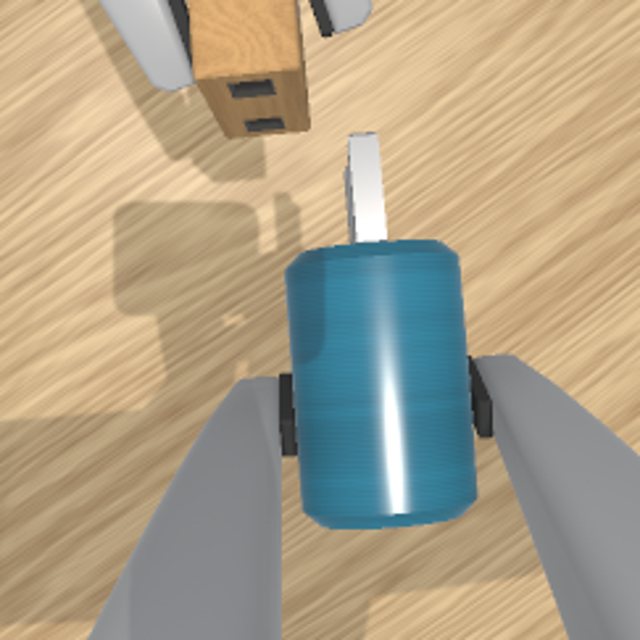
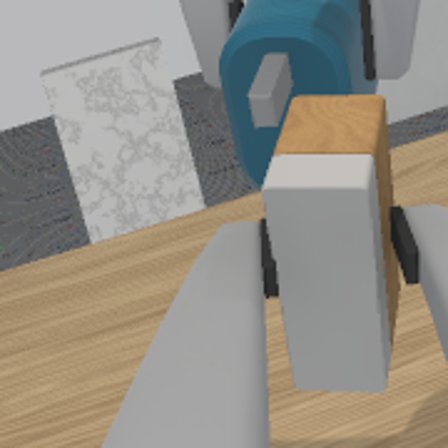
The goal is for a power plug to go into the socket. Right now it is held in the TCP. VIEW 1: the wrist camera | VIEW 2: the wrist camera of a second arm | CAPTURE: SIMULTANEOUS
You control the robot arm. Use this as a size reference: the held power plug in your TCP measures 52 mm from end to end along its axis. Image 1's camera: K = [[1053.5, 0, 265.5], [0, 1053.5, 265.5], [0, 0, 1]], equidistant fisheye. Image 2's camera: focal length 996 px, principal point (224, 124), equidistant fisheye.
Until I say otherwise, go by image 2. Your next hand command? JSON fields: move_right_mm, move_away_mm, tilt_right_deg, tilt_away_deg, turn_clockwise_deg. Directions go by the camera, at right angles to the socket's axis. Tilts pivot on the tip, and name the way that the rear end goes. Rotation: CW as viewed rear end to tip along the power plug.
{"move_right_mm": 13.5, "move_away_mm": -4.1, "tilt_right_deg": 0, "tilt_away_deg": 0, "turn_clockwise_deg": -1}
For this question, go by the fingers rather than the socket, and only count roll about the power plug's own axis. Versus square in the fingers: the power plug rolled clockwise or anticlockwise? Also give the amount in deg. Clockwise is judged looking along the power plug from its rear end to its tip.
0°
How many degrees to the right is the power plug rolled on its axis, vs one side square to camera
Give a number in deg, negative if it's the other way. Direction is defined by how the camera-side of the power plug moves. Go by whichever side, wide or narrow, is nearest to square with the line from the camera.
-25
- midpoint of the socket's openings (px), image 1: (258, 108)
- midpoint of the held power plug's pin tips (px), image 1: (359, 153)
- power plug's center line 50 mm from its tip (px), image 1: (386, 497)
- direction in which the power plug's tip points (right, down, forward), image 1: [-0.07, -0.99, 0.10]
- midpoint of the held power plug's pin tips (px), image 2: (272, 168)
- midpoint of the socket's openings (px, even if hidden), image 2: (349, 199)
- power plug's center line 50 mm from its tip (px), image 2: (318, 34)
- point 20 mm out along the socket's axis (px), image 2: (363, 132)
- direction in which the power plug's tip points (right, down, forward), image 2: [-0.23, 0.53, -0.82]
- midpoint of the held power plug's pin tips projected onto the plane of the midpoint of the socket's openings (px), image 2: (263, 196)
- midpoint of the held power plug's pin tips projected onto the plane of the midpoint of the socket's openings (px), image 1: (353, 98)
